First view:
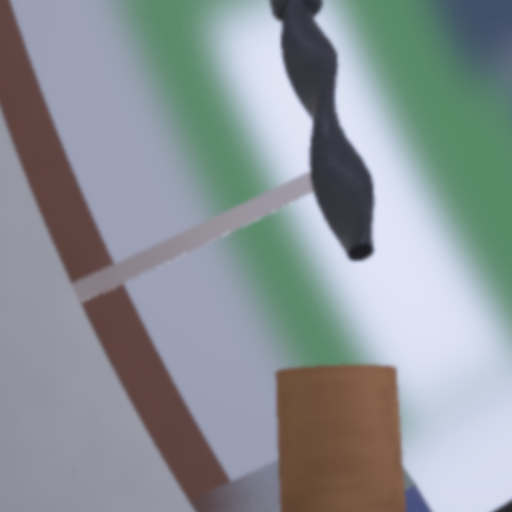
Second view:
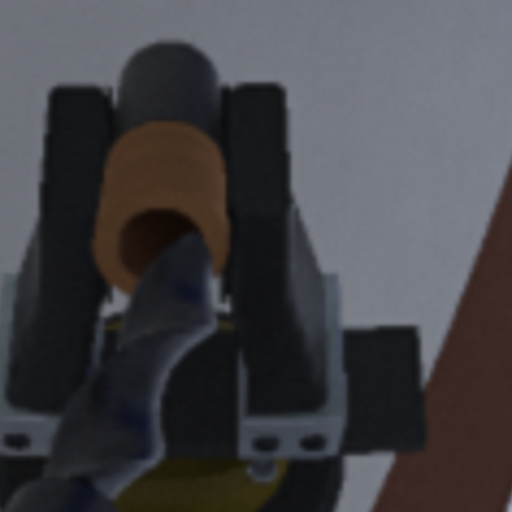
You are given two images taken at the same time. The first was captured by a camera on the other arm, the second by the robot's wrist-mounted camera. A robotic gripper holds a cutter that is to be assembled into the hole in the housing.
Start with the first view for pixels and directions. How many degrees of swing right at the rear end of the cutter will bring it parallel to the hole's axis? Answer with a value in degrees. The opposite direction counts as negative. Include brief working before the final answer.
Leading end at (360, 252)
30 mm back along its center line: (315, 77)
If it were straight, that would be at (352, 71)
The difference has a component of 37.4 px left
At about 6.21 px/mm, that's 37.4 / 6.21 = 6.0 mm
Its rear end leans asin(6.0 / 30) = 12° that way, so its leading end points right
Answer: 12
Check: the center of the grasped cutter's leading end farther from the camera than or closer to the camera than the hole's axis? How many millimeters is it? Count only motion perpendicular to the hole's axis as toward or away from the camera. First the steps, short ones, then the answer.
The first view: leading end at (360, 252), hole at (336, 371)
The second view: leading end at (193, 271), hole at (160, 246)
Let g be the gap along the axis, d the offset away from the first view's camera, and s the offset to the right in the first view
s ≈ 4.1 mm
In the first view it looks 16.7 mm out along the axis: 1.0 g - 0.1 d = 16.7
In the second view it looks 2.5 mm out along the axis: 0.45 g - 0.89 d - 0.09 s = 2.5
Solving: g = 17.2 mm, d = 5.5 mm
Answer: farther, 5.5 mm
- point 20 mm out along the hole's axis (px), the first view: (330, 224)
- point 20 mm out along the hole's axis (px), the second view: (155, 331)
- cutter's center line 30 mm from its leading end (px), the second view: (117, 426)
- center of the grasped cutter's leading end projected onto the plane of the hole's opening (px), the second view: (194, 201)
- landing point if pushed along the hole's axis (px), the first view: (367, 373)
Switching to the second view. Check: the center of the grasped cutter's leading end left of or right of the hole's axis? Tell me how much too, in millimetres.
right, 3.6 mm
